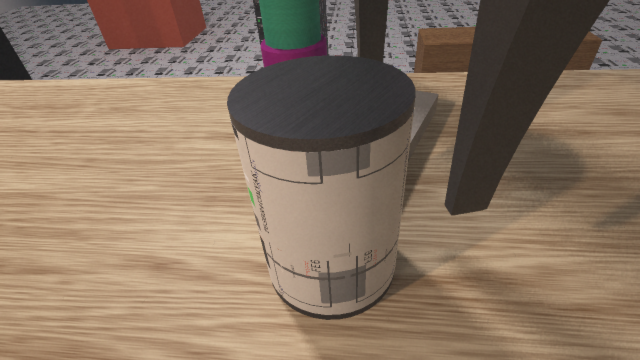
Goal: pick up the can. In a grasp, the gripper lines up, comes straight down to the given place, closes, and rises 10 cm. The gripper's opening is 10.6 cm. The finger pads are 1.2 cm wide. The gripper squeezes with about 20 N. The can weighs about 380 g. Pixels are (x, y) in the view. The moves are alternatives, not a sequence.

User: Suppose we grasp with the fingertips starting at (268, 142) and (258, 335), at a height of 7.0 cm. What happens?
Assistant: A finger hits the can on the way in.

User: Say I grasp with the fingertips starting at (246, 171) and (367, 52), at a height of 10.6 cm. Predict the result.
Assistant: It's held firmly, and lifts cleanly.

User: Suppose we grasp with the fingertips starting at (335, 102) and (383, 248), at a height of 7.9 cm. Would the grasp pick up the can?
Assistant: Yes.

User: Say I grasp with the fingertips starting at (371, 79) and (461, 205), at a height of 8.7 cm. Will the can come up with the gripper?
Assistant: No.

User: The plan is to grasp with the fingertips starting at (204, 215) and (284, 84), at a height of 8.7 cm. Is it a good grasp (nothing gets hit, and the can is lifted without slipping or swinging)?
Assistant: No.

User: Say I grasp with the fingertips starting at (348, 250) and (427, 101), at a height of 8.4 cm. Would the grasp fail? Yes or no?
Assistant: Yes

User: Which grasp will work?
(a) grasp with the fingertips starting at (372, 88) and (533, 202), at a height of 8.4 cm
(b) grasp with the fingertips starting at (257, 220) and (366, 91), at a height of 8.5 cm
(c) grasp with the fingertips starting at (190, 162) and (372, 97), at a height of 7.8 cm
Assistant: (b)

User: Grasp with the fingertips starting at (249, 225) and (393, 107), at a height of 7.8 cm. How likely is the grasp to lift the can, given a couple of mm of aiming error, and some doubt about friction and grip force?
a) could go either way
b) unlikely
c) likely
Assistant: c

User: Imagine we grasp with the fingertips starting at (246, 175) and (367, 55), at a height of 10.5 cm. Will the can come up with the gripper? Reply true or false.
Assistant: true

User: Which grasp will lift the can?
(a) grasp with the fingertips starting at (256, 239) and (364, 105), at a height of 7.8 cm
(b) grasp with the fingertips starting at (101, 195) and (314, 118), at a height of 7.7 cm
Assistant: (a)
